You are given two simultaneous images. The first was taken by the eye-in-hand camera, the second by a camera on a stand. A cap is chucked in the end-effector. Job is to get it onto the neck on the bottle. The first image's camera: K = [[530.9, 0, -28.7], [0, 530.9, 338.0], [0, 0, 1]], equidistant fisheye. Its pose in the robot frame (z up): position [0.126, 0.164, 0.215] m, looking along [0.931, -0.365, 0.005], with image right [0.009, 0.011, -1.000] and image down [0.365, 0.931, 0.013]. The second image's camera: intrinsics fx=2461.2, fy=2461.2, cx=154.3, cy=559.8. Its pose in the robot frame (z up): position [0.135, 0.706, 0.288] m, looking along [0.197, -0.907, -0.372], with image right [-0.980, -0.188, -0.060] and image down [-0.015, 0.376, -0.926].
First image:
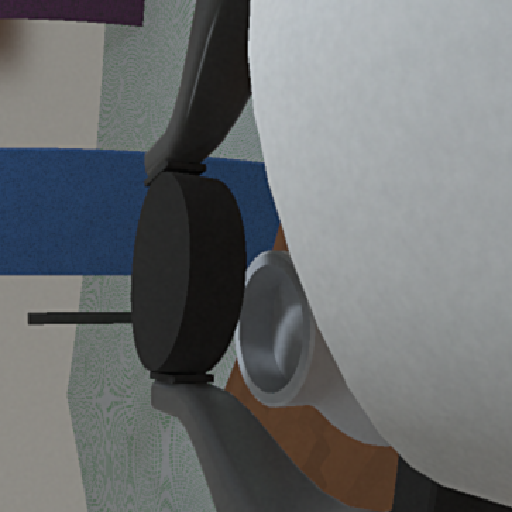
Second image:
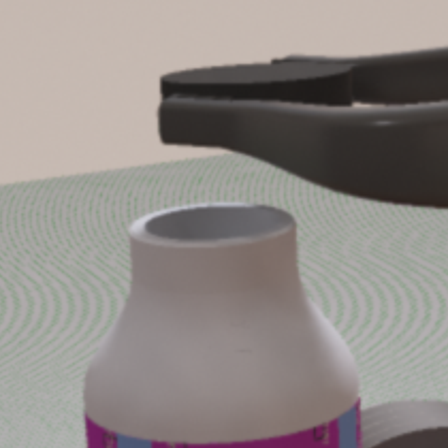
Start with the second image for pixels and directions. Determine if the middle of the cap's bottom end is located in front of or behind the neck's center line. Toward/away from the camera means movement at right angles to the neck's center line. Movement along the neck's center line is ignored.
behind

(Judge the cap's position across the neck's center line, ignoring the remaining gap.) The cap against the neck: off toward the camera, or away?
away

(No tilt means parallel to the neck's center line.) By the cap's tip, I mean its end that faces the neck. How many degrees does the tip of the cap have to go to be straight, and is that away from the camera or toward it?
5.2°, away from the camera
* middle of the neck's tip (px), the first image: (268, 328)
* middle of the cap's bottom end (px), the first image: (204, 275)
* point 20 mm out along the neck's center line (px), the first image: (202, 329)
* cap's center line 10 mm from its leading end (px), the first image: (166, 272)
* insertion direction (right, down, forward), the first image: [1.00, -0.01, 0.00]
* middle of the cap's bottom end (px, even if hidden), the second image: (257, 124)
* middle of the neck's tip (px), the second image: (212, 222)
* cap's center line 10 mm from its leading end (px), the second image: (255, 84)
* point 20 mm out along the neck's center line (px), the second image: (207, 143)
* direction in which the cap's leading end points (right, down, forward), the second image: [0.05, 0.96, 0.29]
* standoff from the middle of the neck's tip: 22 mm
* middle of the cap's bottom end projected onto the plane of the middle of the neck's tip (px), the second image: (261, 212)
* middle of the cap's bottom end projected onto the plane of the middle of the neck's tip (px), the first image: (279, 278)

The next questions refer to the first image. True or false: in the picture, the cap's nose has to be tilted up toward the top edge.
True

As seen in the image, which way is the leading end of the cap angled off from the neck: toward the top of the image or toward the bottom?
bottom
